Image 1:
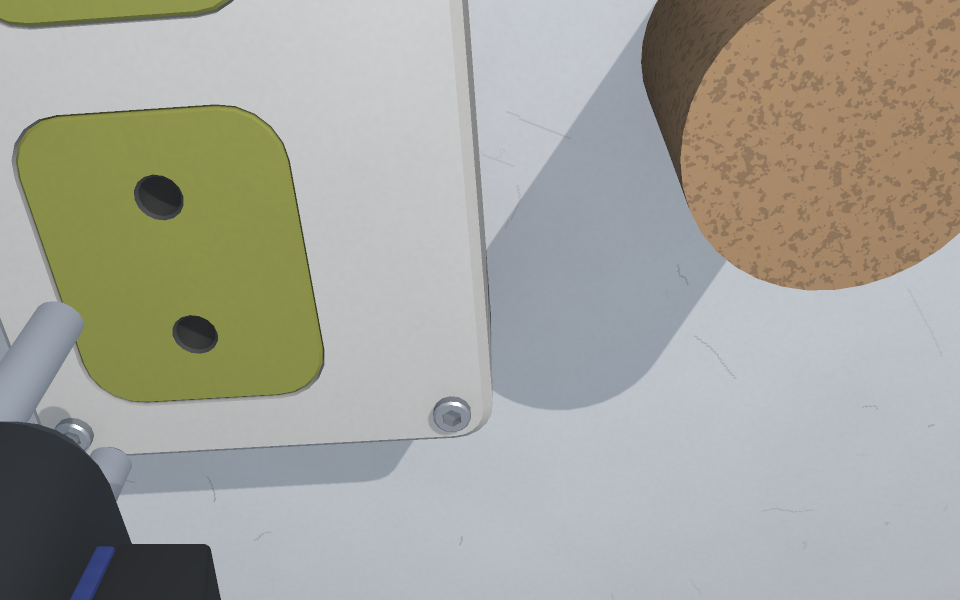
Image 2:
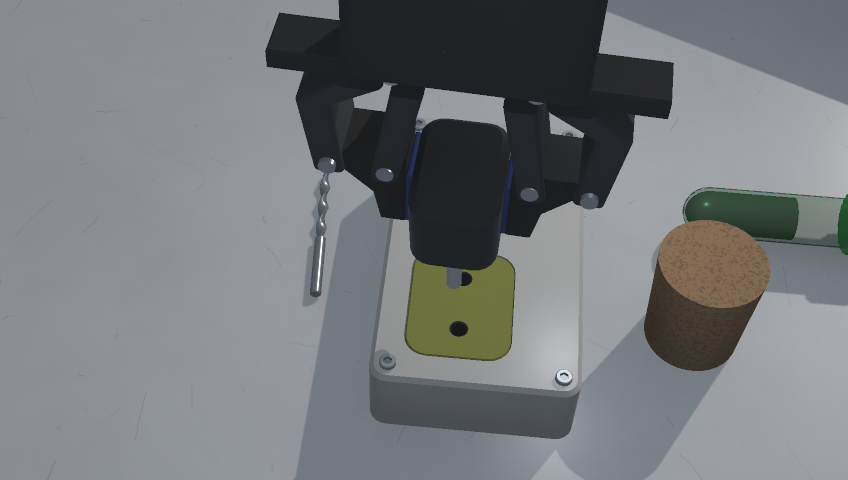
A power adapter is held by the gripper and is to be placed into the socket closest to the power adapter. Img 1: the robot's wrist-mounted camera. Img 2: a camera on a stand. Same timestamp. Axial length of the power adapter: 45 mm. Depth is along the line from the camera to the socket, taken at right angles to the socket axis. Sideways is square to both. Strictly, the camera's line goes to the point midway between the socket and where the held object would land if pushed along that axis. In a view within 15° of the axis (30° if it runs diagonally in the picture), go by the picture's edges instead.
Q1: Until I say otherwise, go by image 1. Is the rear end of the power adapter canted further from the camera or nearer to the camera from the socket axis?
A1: Further

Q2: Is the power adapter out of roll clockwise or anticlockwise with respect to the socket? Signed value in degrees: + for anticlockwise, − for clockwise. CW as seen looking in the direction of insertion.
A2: -4

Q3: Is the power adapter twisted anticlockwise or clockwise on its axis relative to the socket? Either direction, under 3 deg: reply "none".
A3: Clockwise

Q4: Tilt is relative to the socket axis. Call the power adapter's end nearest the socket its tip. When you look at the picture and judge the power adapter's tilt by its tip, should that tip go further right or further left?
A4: The tip should go further right.

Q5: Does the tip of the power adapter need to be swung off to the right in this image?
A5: Yes.

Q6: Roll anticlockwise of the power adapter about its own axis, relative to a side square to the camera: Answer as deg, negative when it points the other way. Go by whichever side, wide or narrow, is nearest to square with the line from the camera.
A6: 34

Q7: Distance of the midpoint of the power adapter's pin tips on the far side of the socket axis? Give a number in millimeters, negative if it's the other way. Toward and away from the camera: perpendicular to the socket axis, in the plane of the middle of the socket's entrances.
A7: 1.8
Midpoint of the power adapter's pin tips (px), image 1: (88, 391)
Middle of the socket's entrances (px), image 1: (177, 269)
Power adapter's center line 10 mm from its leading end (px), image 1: (48, 467)
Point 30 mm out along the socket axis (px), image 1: (83, 416)
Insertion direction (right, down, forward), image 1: [0.00, -0.49, 0.87]
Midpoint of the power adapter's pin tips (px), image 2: (458, 255)
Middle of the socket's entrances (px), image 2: (460, 303)
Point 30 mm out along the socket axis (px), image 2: (466, 242)
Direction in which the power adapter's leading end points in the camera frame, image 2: [0.02, 0.52, 0.85]
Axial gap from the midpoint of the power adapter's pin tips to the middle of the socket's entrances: 24.7 mm
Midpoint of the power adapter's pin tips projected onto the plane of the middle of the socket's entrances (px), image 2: (454, 304)
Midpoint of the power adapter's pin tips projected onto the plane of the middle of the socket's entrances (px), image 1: (164, 275)

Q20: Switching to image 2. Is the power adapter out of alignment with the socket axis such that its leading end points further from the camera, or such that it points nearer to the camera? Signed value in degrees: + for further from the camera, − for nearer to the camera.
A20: 7

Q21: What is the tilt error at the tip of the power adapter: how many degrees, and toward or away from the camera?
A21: 7° away from the camera
